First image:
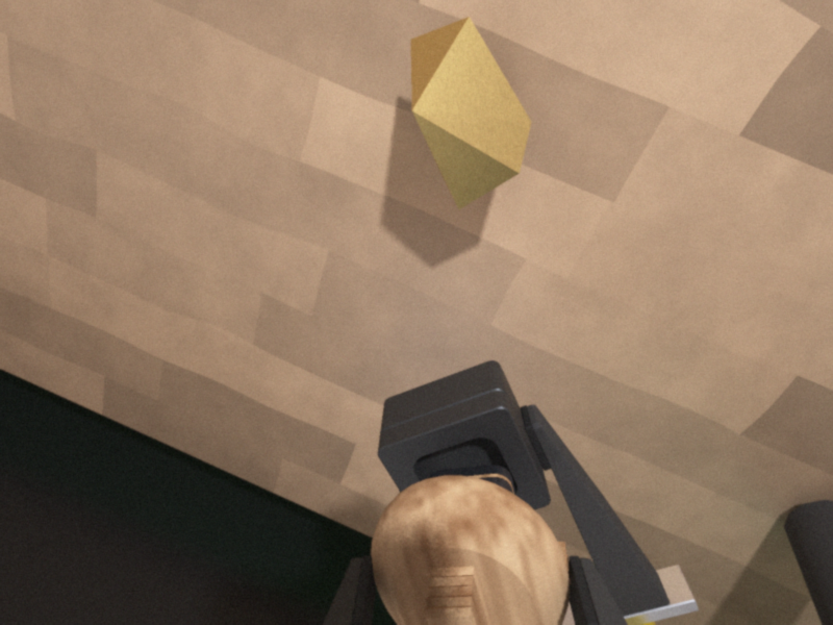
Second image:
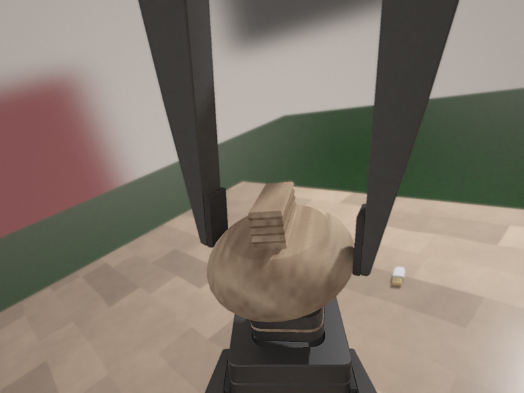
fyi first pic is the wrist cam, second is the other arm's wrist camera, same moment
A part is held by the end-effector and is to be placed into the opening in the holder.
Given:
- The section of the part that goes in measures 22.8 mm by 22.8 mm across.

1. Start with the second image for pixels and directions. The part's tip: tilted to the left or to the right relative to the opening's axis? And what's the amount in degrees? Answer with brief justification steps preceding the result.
Tip at [290, 318]
30 mm back along its center line: [278, 238]
If it were straight, that would be at [290, 240]
The difference has a component of 11.4 px to the left
At about 3.28 px/mm, that's 11.4 / 3.28 = 3.5 mm
Its rear end leans asin(3.5 / 30) = 7° that way, so its tip points to the right
Answer: right, 7°
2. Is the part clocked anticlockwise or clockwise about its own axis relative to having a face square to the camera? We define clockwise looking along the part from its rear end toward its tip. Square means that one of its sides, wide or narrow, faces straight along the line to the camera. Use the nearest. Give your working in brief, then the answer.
Across its tip, its midline runs from [259, 317] to [323, 318]
Square to the camera, that would run from [258, 322] to [322, 313]
So it's rolled about 13° clockwise
Answer: clockwise
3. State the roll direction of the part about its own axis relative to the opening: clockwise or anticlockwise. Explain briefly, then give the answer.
Across its tip, its midline runs from [259, 317] to [323, 318]
Matched to the opening, that would run from [258, 321] to [322, 314]
So it's rolled about 9° clockwise
Answer: clockwise
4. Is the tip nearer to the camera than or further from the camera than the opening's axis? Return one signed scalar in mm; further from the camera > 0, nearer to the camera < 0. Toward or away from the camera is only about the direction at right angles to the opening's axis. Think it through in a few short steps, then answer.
The second image: tip at [290, 318], opening at [287, 319]
The first image: tip at [475, 498], opening at [465, 478]
Let g be the gap along the axis, d the offset away from the second image's camera, and s the offset to the right in the second image
s ≈ 1.1 mm
In the second image it looks 0.5 mm out along the axis: 0.73 g + 0.68 d = 0.5
In the first image it looks 5.2 mm out along the axis: 0.69 g - 0.69 d - 0.21 s = 5.2
Solving: g = 4.2 mm, d = -3.7 mm
Answer: -3.7
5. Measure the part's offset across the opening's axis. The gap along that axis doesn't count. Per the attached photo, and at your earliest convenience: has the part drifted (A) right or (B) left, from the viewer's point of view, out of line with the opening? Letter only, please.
A
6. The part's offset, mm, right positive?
1.1 mm
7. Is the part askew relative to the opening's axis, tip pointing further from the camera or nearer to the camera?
nearer
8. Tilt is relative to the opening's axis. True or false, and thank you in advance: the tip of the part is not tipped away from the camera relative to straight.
True
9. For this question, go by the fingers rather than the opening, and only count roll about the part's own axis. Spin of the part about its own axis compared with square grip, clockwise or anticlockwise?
anticlockwise
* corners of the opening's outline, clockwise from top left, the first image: [407, 461], [491, 432], [522, 495], [443, 520]
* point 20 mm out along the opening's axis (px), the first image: [470, 537]
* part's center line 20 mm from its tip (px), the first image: [470, 559]
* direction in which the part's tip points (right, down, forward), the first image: [0.16, -0.43, 0.89]
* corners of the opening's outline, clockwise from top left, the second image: [254, 296], [318, 296], [327, 347], [250, 347]
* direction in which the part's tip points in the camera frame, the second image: [0.15, 0.94, 0.32]
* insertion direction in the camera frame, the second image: [0.04, 0.92, 0.40]
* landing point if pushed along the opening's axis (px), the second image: [290, 327]
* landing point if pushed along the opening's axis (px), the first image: [474, 487]
